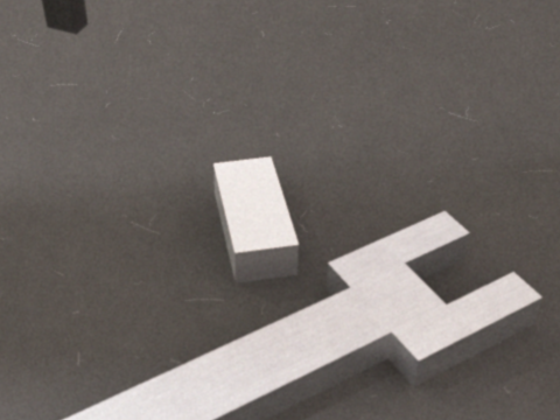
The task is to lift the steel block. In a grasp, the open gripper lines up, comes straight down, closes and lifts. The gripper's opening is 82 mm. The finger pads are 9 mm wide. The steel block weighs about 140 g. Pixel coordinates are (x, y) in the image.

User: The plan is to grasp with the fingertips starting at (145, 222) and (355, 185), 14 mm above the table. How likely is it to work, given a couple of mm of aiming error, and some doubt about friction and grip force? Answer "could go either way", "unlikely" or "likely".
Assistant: could go either way
